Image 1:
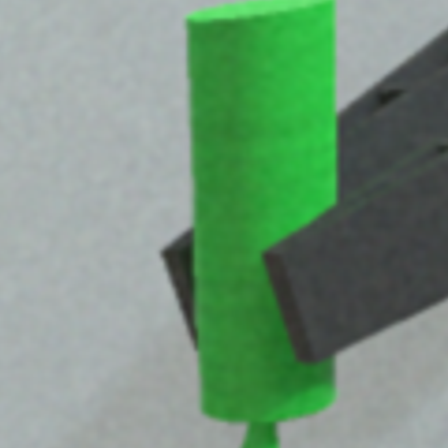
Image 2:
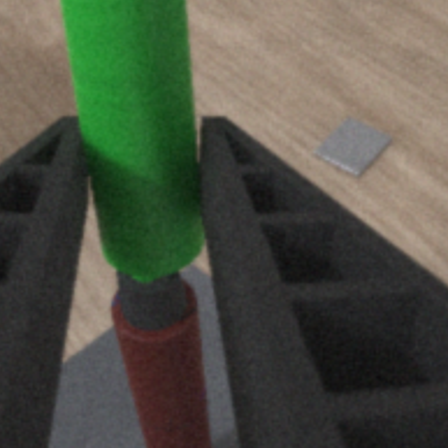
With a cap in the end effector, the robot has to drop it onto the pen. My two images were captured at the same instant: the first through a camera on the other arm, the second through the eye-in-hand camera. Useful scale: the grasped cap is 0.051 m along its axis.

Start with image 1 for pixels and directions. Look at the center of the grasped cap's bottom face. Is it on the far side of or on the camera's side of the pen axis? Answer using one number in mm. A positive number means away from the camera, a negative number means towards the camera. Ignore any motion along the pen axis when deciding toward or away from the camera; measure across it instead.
3
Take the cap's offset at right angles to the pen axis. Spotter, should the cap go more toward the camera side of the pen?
Yes
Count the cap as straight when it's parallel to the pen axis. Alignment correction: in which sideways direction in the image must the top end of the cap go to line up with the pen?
Right
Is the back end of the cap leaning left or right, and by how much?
Left, 8°
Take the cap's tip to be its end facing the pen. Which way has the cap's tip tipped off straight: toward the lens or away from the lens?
Away from the lens, by 5°.
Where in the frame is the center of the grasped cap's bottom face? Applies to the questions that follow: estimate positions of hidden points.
(267, 404)
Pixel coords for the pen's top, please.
(263, 420)
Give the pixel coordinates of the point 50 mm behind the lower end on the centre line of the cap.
(259, 17)
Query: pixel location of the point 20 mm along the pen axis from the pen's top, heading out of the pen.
(282, 270)
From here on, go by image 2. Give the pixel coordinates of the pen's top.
(142, 241)
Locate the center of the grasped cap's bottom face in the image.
(153, 242)
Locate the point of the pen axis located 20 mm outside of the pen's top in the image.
(129, 164)
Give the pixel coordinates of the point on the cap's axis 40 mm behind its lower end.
(128, 41)
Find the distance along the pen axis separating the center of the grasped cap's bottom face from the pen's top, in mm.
2 mm
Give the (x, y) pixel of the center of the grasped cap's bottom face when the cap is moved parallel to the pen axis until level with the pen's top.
(153, 248)
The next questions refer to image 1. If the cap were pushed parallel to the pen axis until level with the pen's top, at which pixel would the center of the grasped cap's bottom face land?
(266, 416)
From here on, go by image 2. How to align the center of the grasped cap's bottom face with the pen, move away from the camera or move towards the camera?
away
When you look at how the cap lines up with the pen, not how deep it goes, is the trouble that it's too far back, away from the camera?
No
